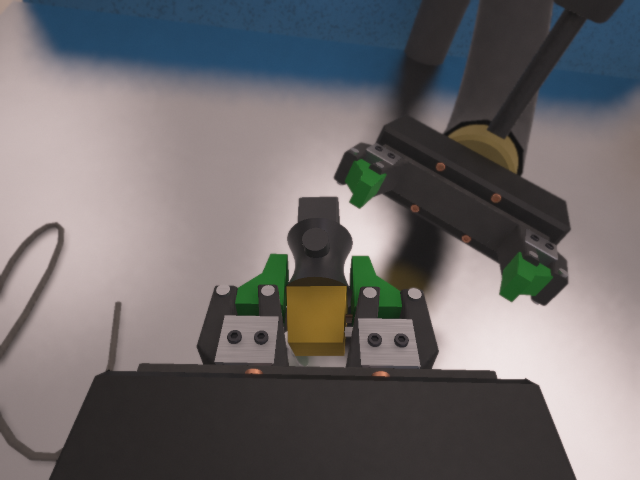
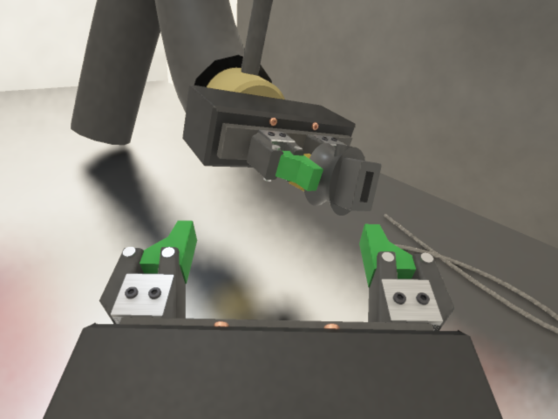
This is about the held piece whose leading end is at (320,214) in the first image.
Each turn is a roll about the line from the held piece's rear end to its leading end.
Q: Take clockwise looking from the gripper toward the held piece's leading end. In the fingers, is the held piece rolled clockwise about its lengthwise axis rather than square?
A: No

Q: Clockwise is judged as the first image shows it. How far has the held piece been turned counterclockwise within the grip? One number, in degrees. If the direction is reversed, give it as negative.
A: 5.2

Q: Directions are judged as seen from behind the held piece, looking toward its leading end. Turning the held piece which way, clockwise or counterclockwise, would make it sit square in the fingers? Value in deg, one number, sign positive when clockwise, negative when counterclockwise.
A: 5.2

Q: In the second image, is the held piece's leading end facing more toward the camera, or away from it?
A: Toward
